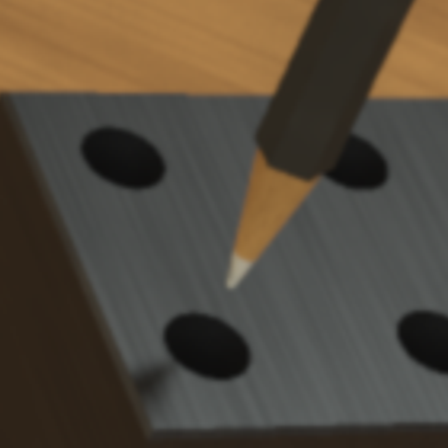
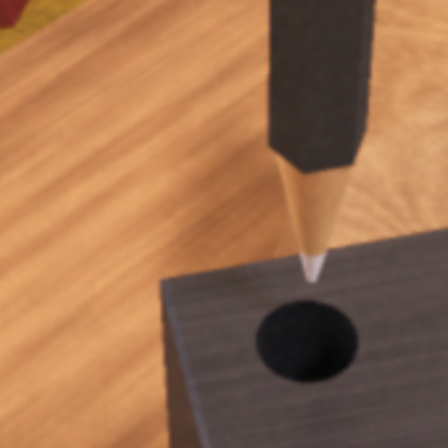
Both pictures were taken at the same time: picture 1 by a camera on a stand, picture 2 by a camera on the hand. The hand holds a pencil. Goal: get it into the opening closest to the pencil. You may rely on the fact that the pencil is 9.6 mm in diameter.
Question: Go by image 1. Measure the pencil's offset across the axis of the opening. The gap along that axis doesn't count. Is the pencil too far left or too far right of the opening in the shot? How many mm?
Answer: Left, 0.6 mm
